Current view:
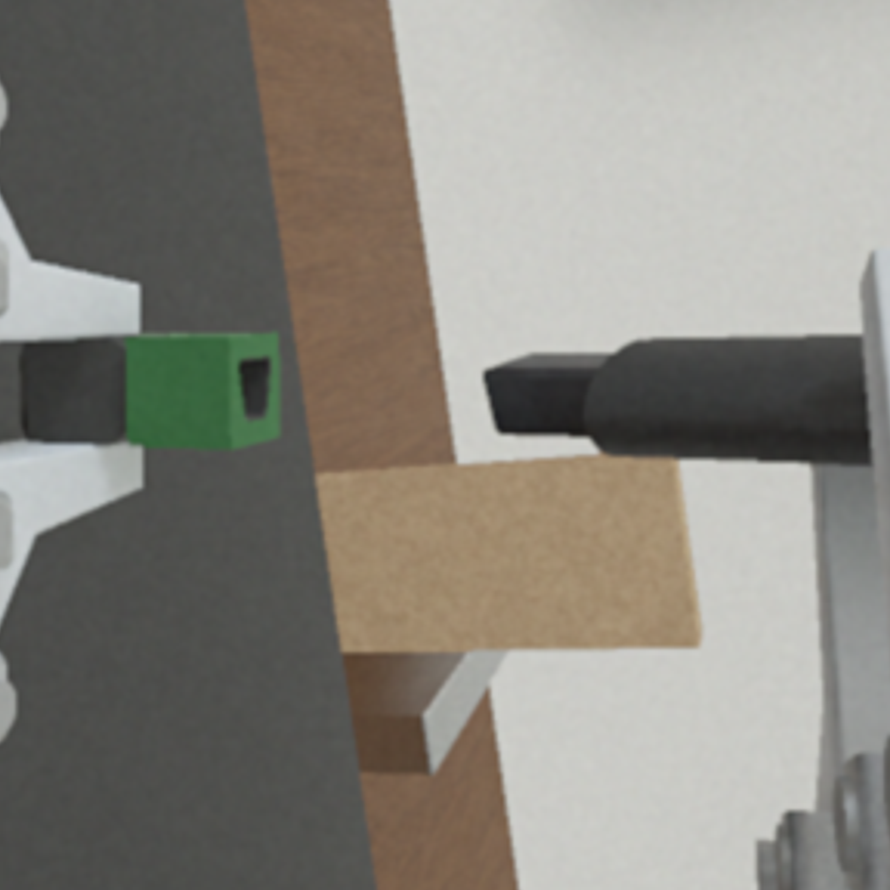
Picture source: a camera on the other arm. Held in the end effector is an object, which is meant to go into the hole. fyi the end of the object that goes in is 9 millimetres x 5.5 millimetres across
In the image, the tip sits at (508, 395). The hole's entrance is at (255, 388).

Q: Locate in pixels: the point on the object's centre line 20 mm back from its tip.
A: (787, 397)
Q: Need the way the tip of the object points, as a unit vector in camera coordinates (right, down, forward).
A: [-0.75, 0.03, 0.66]
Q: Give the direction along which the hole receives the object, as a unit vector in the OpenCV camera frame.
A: [-0.90, 0.01, 0.44]
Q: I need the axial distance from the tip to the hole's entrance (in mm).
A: 27.7 mm
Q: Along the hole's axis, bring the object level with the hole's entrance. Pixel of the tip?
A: (179, 391)
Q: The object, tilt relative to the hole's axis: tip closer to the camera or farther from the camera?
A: farther
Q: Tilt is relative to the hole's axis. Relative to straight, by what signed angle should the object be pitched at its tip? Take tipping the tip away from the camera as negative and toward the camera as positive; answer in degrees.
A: +15°
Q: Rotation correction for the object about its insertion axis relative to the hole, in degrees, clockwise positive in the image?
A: +6
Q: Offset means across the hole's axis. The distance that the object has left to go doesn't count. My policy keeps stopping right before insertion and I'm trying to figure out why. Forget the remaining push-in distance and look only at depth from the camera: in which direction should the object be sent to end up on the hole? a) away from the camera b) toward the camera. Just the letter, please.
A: a
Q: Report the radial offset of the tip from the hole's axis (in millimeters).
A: 19.5 mm
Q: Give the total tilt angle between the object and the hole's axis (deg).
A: 15°
